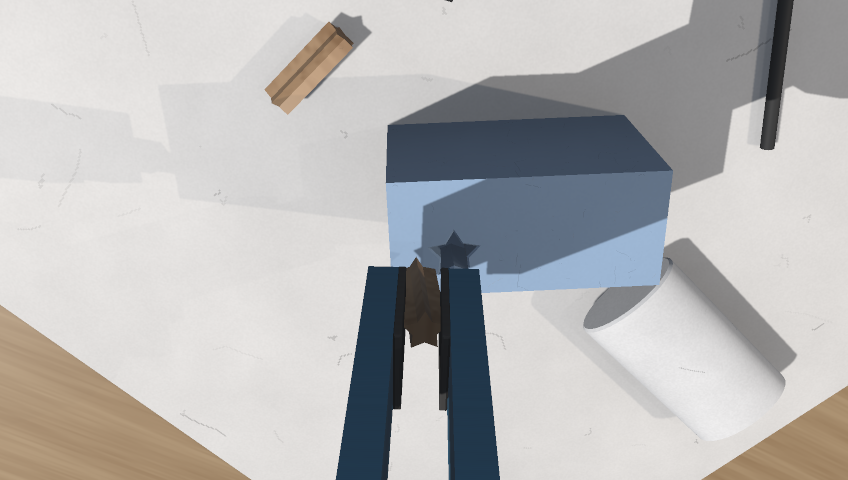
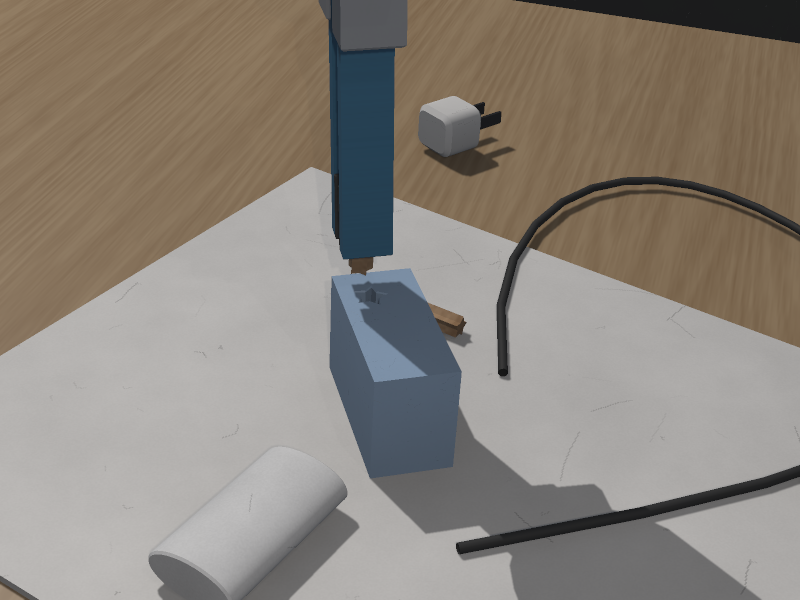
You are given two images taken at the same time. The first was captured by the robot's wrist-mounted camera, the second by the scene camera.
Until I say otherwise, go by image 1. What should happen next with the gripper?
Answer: Swing the grasped piece's back end 2.9° left, pivoting on its tip. Twist it 3.2° counterclockwise, as seen from its back end. Shift the grasped piece 9 mm right and 1 mm towards the camera. Then guide it straight in.
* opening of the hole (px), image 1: [454, 254]
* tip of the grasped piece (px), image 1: [415, 274]
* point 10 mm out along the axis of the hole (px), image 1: [457, 275]
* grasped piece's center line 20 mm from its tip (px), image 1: [422, 319]
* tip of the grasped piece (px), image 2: [359, 268]
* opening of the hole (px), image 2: [370, 295]
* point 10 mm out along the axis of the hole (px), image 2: [371, 272]
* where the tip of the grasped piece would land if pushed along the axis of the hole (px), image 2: [359, 282]
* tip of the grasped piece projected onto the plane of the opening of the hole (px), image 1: [415, 263]

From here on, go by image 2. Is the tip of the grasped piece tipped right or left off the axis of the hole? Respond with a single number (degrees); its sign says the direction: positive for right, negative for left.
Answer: -2.2

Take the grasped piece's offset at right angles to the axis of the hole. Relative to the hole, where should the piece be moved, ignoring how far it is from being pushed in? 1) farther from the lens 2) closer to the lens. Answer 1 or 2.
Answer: 2

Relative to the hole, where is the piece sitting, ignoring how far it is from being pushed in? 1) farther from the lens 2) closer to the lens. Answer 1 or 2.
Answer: 1
